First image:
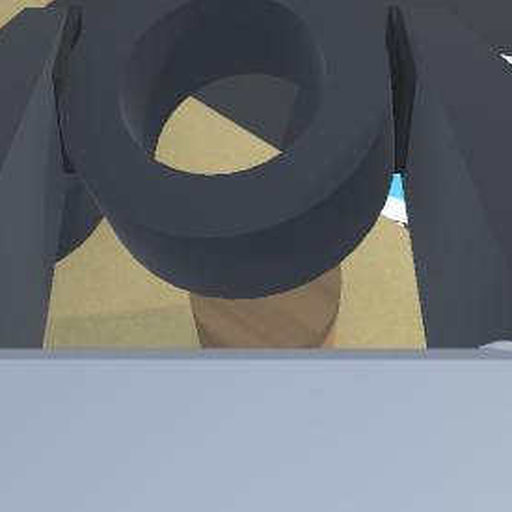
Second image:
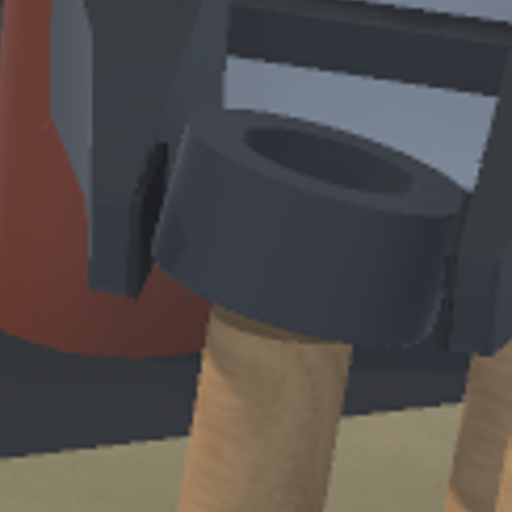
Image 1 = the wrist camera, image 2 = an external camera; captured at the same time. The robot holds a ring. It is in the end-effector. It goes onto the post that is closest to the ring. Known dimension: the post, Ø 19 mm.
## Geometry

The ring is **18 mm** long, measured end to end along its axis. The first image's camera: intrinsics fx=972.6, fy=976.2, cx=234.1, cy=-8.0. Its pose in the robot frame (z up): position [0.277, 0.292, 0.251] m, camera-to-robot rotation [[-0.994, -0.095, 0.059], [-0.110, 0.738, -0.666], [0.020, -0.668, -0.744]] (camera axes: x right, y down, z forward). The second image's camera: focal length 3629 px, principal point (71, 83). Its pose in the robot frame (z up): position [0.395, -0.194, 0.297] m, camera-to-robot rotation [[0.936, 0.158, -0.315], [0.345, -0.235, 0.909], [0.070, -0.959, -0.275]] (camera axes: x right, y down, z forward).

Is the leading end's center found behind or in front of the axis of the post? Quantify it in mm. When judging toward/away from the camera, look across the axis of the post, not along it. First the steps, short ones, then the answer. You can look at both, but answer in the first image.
The first image: leading end at (245, 153), post at (264, 276)
The second image: leading end at (290, 289), post at (282, 321)
Let g be the gap along the axis, d the offset away from the first image's camera, and s the offset to the right in the first image
s ≈ -1.4 mm
In the first image it looks 14.7 mm out along the axis: 0.35 g + 0.93 d + 0.02 s = 14.7
In the second image it looks 4.1 mm out along the axis: 0.97 g - 0.26 d + 0.02 s = 4.1
Solving: g = 7.7 mm, d = 12.9 mm
=> Behind, 12.9 mm

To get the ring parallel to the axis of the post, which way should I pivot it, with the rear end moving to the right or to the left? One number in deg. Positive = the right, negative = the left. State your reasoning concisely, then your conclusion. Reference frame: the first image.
Leading end at (245, 153)
10 mm back along its center line: (232, 112)
If it were straight, that would be at (242, 112)
The difference has a component of 10.4 px to the left
At about 8.62 px/mm, that's 10.4 / 8.62 = 1.2 mm
Its rear end leans asin(1.2 / 10) = 7° that way, so its leading end points to the right
=> +7
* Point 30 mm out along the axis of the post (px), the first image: (259, 163)
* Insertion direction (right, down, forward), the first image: [0.04, 0.60, 0.80]
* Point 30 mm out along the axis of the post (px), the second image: (320, 99)
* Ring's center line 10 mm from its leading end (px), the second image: (312, 216)
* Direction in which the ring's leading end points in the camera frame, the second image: [-0.26, 0.94, 0.23]
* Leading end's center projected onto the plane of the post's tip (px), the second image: (280, 348)
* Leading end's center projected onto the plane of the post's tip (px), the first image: (247, 181)
